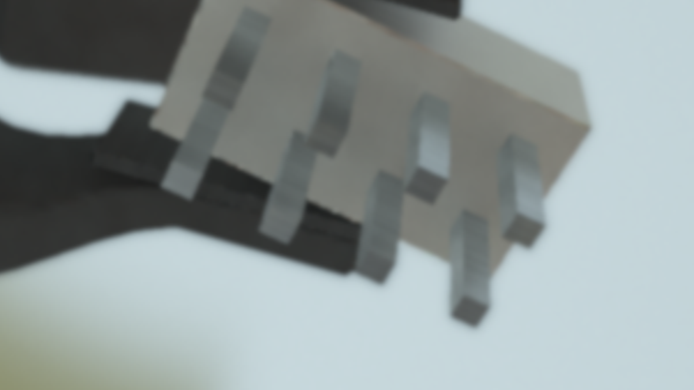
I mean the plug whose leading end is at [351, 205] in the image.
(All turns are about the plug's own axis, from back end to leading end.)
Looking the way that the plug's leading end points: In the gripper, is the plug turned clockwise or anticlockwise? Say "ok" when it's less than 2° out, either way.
anticlockwise
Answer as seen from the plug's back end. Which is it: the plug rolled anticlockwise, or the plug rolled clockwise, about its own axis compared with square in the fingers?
anticlockwise
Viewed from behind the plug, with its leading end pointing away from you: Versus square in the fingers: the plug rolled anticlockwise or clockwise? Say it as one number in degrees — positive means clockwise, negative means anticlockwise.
-10
